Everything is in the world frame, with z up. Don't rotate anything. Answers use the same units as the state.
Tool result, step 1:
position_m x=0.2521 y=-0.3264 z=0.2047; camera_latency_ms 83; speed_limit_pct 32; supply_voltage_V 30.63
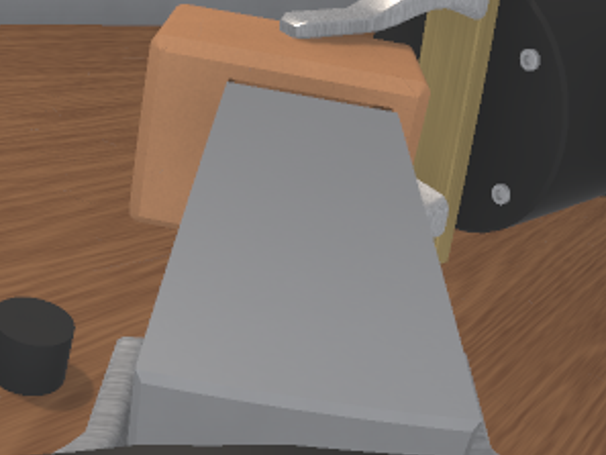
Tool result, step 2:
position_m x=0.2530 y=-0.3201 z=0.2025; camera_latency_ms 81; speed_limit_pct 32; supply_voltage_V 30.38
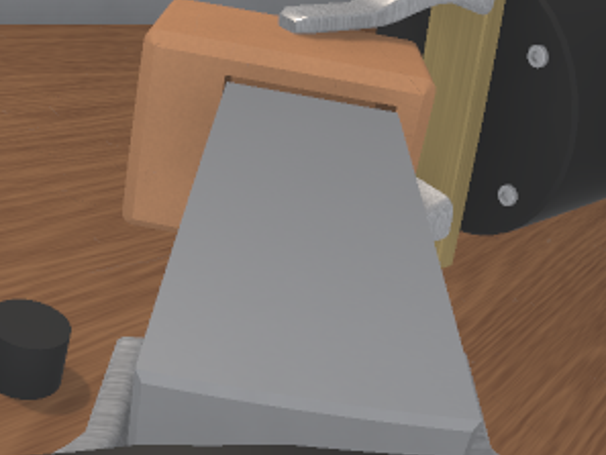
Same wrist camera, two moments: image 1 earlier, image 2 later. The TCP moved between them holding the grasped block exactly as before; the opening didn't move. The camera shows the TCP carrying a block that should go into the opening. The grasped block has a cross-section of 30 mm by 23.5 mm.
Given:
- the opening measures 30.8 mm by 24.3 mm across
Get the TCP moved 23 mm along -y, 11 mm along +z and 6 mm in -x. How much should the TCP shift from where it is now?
x=-0.0060 y=-0.0230 z=0.0110
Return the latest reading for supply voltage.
30.38 V
